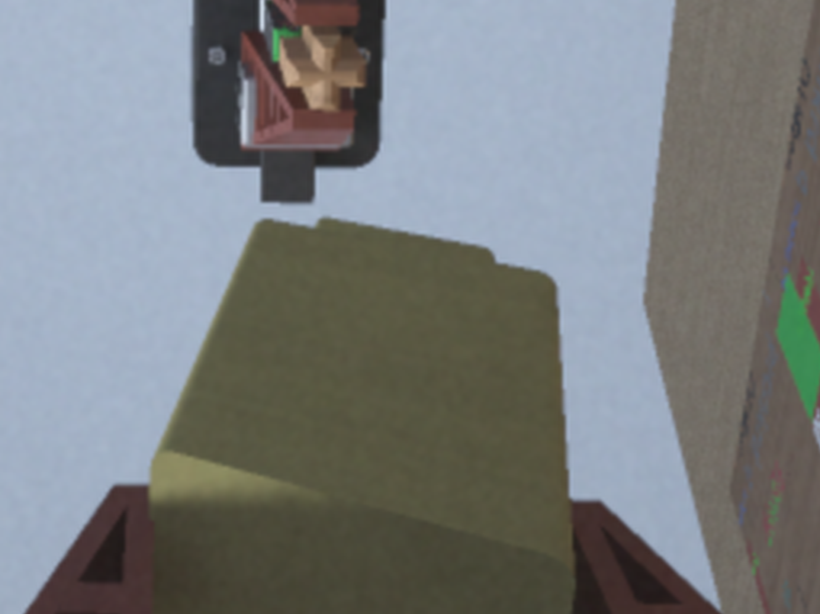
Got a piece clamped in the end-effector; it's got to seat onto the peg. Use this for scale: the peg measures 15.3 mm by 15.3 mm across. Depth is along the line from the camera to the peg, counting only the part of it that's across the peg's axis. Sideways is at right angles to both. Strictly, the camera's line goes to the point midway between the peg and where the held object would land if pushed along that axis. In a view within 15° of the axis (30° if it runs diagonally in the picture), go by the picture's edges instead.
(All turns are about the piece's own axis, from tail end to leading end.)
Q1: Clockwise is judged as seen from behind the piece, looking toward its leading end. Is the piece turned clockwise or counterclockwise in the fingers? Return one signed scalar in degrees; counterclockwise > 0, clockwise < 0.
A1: 1
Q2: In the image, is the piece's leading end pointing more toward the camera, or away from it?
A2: away
